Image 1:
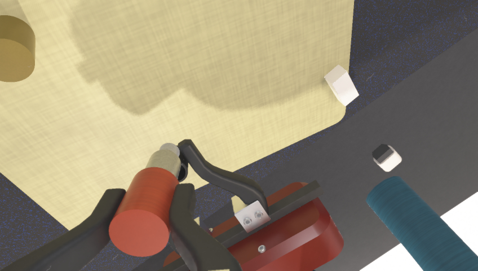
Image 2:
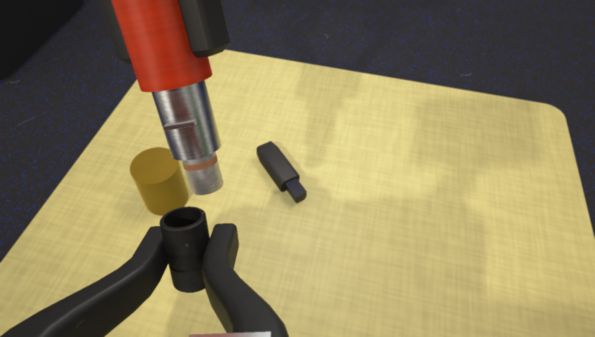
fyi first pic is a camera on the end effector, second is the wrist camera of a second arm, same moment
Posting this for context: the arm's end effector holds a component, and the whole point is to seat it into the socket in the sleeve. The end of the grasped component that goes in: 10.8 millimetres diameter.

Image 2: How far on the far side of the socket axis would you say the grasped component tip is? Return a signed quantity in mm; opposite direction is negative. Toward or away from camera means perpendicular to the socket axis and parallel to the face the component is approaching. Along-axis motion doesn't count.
11
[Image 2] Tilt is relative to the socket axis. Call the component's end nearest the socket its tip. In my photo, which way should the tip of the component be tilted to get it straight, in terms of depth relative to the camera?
Away from the camera
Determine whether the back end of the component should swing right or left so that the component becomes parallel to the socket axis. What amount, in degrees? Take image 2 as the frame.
right, 6°
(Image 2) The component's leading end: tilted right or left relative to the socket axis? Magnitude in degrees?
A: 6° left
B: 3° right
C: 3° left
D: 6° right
D
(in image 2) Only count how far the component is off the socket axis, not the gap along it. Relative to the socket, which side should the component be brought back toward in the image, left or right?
Left
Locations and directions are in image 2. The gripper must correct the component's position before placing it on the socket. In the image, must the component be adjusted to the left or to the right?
To the left
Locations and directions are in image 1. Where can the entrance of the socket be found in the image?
(175, 172)
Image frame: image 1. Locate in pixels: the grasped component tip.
(169, 151)
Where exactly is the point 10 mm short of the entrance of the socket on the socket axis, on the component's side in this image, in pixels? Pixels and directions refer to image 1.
(174, 181)
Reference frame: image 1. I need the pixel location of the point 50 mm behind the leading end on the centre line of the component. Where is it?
(148, 208)
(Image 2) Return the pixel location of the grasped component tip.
(207, 187)
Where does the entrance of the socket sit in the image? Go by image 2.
(182, 217)
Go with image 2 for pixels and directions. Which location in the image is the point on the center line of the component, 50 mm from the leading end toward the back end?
(162, 29)
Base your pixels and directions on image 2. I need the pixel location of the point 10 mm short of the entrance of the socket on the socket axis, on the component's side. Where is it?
(176, 188)
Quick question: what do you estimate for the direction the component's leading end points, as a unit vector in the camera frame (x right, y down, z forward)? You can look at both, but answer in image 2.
[0.17, 0.90, 0.41]
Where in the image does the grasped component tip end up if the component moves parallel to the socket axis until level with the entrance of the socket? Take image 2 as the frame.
(209, 195)
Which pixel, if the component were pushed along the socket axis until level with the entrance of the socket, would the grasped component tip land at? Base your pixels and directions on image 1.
(170, 149)
